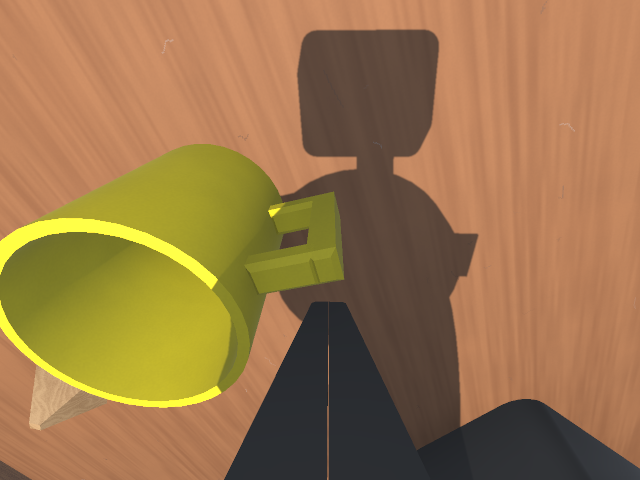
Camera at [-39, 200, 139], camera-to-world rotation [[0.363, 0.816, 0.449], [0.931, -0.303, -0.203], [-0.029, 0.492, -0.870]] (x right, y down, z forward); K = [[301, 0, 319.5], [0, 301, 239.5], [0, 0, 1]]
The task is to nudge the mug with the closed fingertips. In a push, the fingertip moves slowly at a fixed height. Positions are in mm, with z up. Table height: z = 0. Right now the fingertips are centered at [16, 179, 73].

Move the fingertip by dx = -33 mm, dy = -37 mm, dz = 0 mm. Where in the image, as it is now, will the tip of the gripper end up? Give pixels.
[153, 253]

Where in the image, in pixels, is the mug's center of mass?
[202, 247]

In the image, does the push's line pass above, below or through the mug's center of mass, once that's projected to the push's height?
Above it

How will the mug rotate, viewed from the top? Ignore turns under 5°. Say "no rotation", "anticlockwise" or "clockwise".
anticlockwise
